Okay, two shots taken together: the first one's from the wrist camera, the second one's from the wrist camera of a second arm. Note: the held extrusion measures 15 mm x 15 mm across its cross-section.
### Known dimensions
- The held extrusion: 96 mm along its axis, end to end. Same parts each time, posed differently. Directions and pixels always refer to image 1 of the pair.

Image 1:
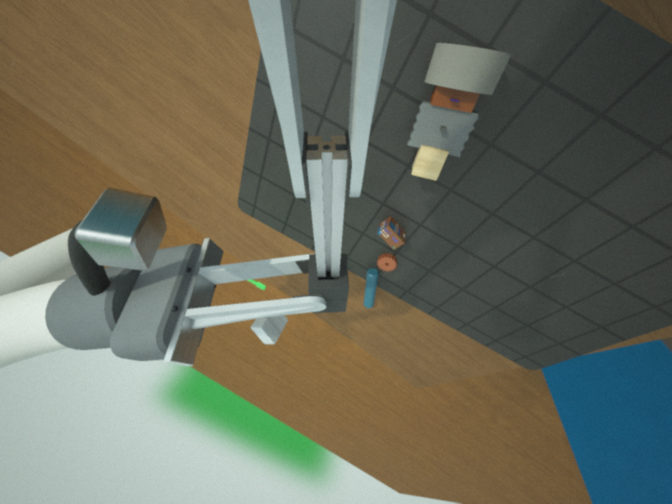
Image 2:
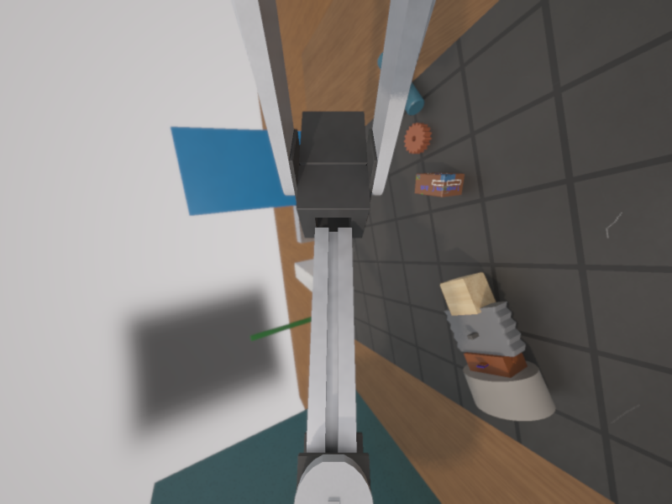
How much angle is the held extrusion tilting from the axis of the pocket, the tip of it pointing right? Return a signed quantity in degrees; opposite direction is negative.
-1

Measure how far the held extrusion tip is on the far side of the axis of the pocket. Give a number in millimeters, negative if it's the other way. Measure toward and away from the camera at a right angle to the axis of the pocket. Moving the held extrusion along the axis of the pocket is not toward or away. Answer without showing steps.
0.1

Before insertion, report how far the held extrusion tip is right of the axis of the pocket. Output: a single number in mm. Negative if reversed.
0.1

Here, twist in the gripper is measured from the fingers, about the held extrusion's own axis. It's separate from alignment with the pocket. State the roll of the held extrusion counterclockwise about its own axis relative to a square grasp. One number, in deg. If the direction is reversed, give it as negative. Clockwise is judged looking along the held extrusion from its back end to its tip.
0

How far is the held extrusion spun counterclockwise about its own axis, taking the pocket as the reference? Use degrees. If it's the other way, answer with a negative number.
0

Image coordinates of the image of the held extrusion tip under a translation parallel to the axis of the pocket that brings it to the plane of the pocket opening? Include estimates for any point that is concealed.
(328, 270)

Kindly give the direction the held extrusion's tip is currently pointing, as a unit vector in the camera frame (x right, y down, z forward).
[-0.01, 0.55, 0.84]

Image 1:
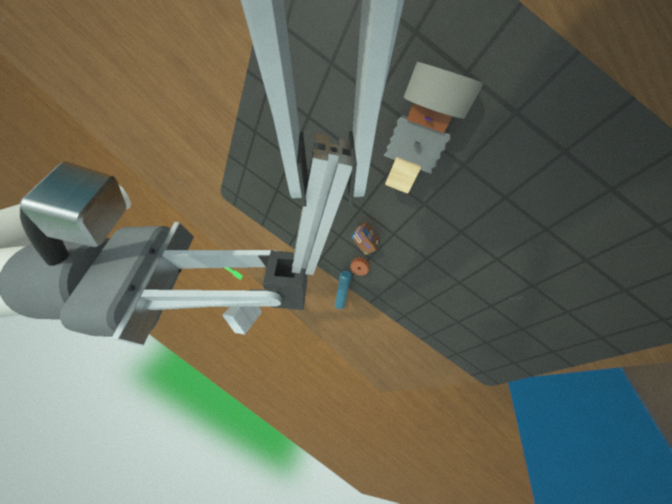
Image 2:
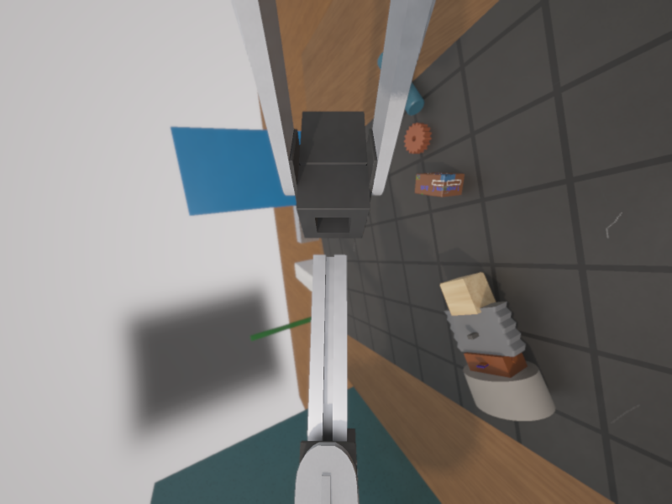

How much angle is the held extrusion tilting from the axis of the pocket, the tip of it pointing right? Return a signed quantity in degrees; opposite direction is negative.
-7

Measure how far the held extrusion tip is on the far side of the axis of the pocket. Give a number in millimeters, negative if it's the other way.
-4.3

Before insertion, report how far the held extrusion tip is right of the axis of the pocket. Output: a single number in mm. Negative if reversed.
12.9

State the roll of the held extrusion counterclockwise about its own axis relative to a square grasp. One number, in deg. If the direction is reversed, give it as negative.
-3

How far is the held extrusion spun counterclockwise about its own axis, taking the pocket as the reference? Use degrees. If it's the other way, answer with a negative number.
2

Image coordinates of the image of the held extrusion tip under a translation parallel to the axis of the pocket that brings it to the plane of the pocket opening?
(303, 270)

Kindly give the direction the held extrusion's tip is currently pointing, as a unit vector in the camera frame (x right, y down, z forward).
[-0.22, 0.51, 0.83]

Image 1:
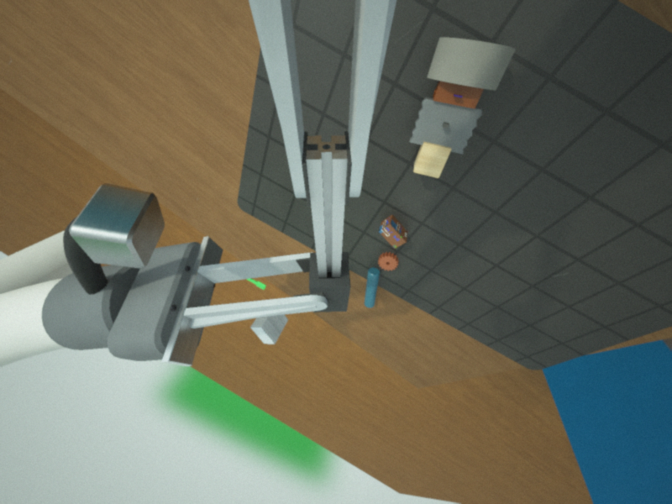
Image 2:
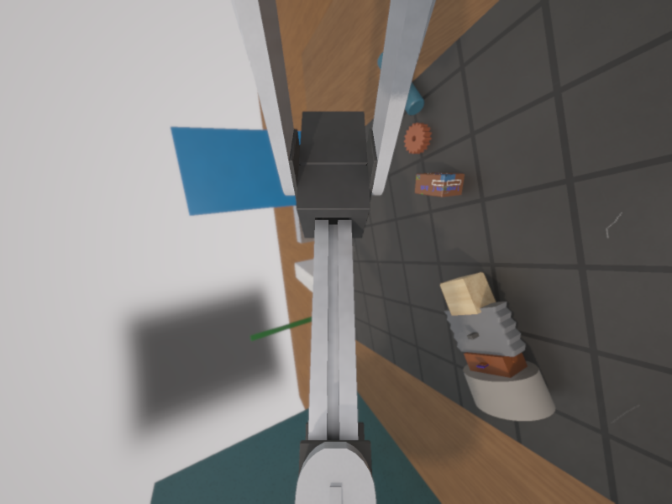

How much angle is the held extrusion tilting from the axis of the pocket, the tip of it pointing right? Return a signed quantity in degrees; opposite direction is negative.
0

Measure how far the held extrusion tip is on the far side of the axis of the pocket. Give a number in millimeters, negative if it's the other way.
0.0

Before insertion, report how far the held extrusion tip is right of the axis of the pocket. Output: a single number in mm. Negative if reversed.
0.0

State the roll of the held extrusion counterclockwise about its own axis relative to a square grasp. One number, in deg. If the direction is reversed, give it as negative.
0

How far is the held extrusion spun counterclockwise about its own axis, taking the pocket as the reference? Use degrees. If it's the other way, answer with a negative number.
0

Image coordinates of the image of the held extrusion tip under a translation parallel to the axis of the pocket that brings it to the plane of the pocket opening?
(329, 268)

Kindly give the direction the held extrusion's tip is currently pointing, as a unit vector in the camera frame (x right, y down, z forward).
[0.00, 0.55, 0.83]
